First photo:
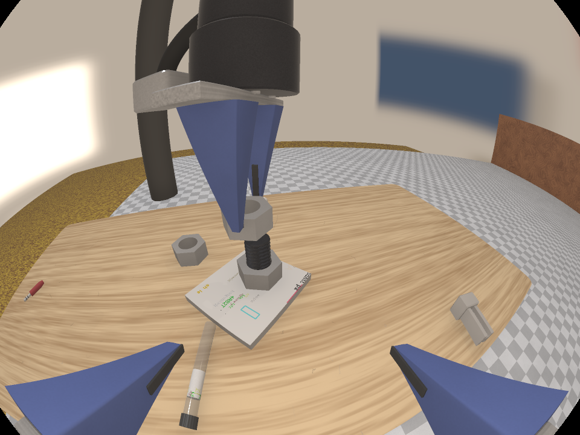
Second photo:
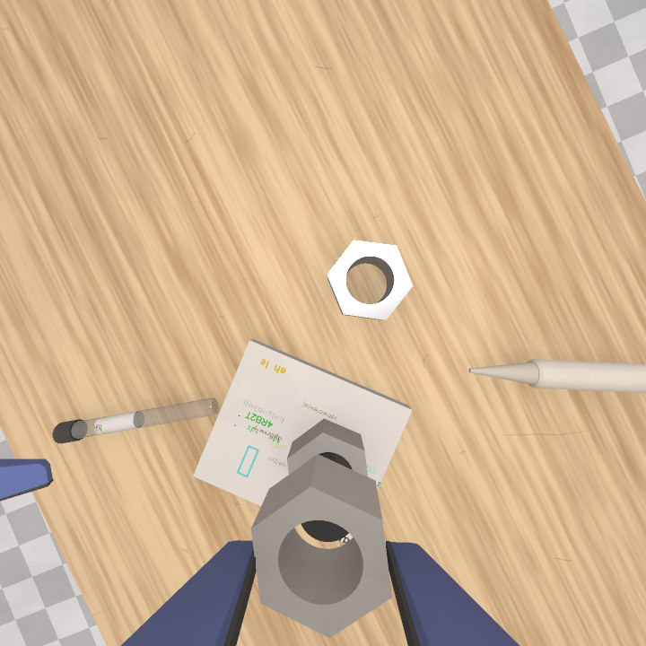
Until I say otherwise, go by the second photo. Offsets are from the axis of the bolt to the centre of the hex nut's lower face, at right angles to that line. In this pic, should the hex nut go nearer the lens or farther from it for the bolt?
Farther
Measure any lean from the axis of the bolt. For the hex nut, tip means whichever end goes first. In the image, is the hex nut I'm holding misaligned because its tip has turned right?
Yes
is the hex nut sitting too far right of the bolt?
no
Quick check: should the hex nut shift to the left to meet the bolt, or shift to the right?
It should shift to the right.
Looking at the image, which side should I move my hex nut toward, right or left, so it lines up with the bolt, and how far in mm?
Right, 0.6 mm
